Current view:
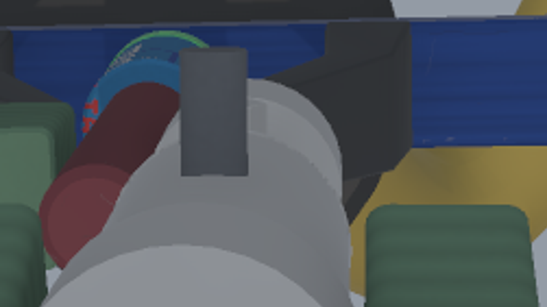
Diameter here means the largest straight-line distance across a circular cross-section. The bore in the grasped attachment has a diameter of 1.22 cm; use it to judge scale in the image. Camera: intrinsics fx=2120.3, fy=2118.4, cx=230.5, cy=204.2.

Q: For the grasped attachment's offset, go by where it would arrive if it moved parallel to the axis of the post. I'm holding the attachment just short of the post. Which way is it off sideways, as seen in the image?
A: Right.
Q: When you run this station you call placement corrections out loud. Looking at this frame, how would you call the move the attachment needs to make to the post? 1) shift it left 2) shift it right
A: 1
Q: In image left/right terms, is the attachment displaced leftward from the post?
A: No
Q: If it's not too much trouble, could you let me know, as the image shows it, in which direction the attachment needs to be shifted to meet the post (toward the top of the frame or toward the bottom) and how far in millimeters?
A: Toward the bottom of the frame, 7.0 mm
